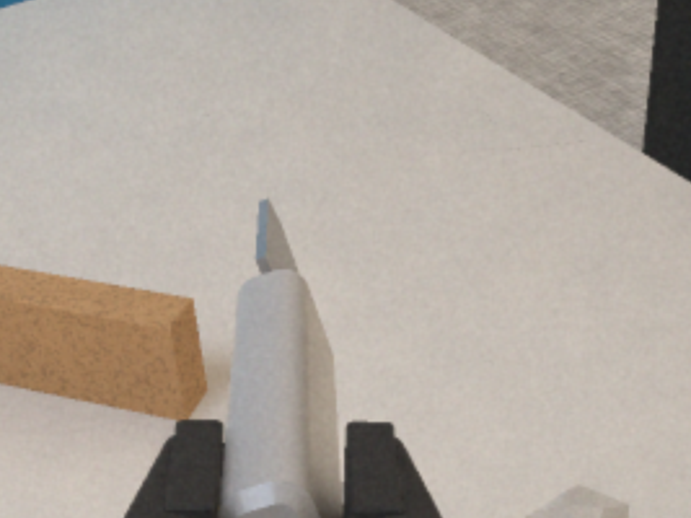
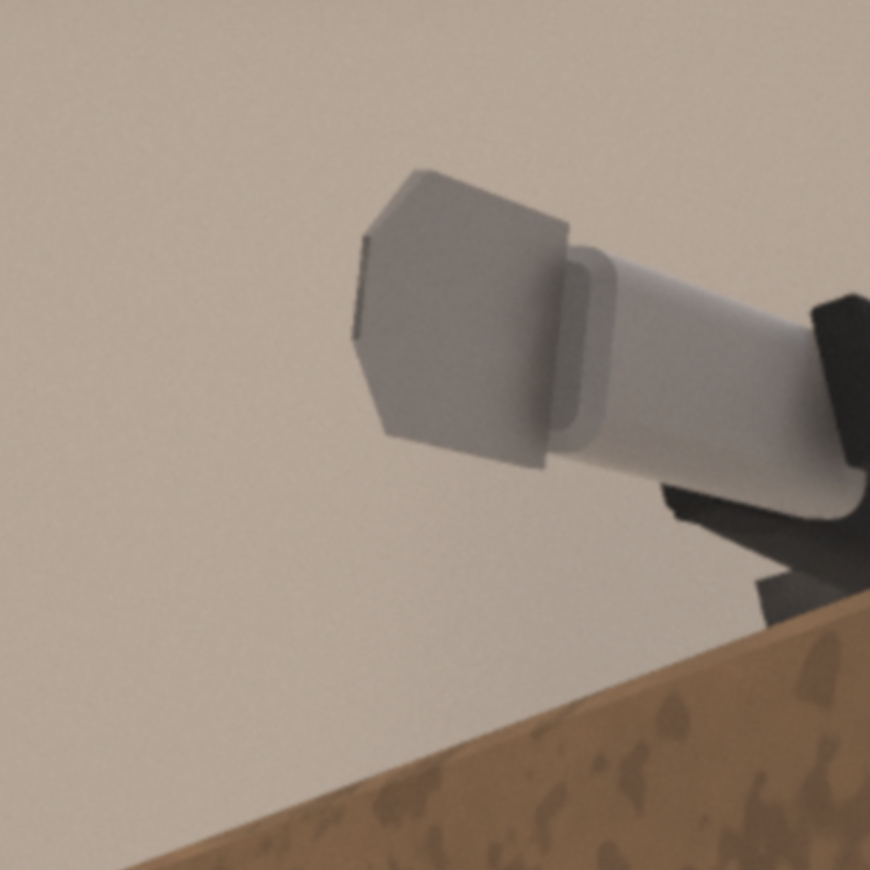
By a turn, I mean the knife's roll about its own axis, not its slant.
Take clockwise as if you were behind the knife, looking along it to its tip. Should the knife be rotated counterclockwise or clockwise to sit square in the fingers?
Clockwise
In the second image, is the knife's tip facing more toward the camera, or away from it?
Toward
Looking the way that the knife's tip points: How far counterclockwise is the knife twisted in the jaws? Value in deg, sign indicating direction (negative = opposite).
20
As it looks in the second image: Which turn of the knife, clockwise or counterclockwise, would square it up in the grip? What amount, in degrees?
Counterclockwise, 20°
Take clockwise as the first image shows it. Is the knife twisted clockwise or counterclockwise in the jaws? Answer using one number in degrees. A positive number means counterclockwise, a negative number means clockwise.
20
